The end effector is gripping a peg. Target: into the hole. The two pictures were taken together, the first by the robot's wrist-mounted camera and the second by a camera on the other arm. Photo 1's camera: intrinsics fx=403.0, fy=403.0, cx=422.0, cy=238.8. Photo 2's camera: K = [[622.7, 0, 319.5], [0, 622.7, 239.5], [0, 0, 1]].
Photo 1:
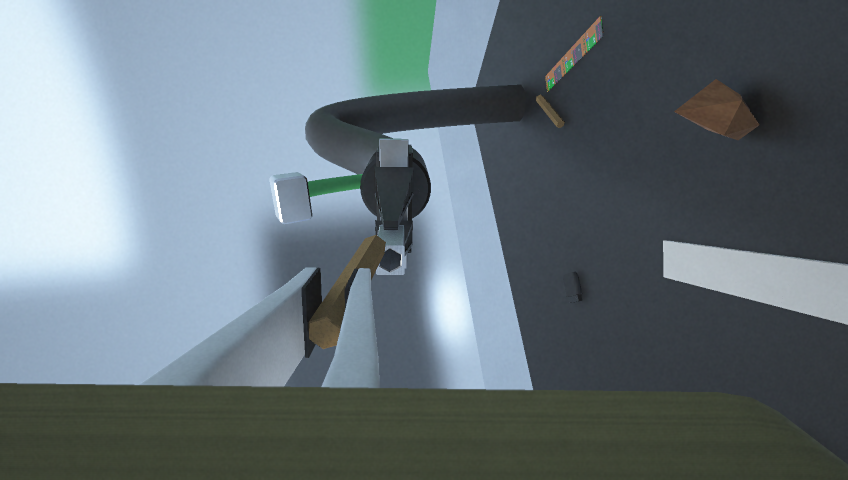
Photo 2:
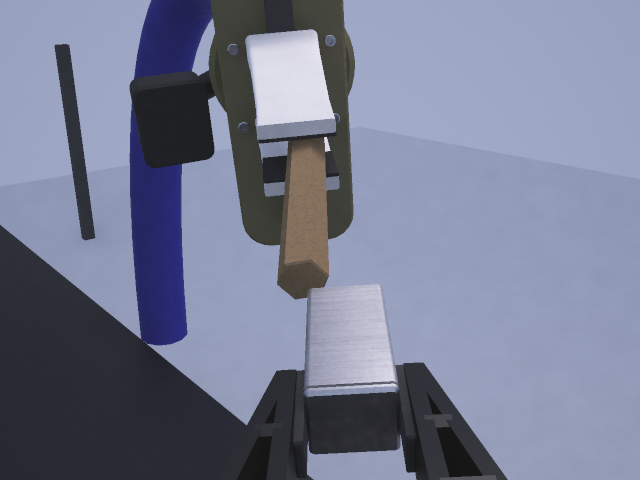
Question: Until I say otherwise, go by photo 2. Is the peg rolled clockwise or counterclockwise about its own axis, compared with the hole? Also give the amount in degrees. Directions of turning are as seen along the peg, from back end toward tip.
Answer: 8° clockwise
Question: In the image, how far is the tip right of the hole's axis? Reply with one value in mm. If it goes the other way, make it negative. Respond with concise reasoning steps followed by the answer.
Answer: Tip at [302, 281], hole at [346, 314]
Gap along the axis ≈ 3.4 mm
Pushed straight in, it lands at [302, 288]
Its miss has a component of 43.7 px left
Scale that way ≈ 4.42 px/mm
Offset = 43.7 / 4.42 = 9.9 mm
Answer: -9.9
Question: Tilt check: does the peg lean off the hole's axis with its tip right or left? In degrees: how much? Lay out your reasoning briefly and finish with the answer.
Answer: Tip at [302, 281]
50 mm back along its center line: [305, 177]
If it were straight, that would be at [307, 197]
The difference has a component of 1.7 px left
At about 3.36 px/mm, that's 1.7 / 3.36 = 0.5 mm
Its back end leans asin(0.5 / 50) = 1° that way, so its tip points right
Answer: 1° right
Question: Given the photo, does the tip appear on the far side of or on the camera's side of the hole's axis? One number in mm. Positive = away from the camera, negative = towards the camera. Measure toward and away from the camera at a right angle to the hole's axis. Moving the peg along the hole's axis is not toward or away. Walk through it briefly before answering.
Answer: Photo 2: tip at [302, 281], hole at [346, 314]
Photo 1: tip at [374, 245], hole at [390, 260]
Let g be the gap along the axis, d the offset away from photo 2's camera, and s the offset to the right in photo 2
s ≈ -9.9 mm
In photo 2 it looks 8.1 mm out along the axis: 0.55 g - 0.83 d - 0.05 s = 8.1
In photo 1 it looks -8.2 mm across the axis (right is positive): 0.99 d + 0.14 s = -8.2
Solving: g = 3.4 mm, d = -6.9 mm
Answer: -6.9
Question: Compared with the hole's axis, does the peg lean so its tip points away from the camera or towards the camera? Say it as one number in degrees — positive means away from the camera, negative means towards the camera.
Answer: 8
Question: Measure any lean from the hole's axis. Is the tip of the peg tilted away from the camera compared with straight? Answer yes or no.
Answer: yes
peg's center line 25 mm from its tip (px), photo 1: [363, 265]
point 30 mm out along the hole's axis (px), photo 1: [387, 286]
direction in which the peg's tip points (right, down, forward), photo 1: [0.09, -0.33, 0.94]
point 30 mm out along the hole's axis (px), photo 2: [342, 253]
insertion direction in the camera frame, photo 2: [0.00, 0.45, -0.90]
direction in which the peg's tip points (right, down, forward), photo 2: [0.01, 0.56, -0.83]
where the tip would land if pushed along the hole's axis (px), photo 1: [375, 243]
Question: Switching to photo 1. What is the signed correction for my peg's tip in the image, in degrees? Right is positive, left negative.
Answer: -8°
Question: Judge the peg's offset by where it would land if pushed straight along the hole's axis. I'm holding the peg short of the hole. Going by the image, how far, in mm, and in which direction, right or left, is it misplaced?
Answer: 8.7 mm, left
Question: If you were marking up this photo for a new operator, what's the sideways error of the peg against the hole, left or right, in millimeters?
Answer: Left, 8.7 mm
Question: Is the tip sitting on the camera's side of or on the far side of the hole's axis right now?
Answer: camera's side
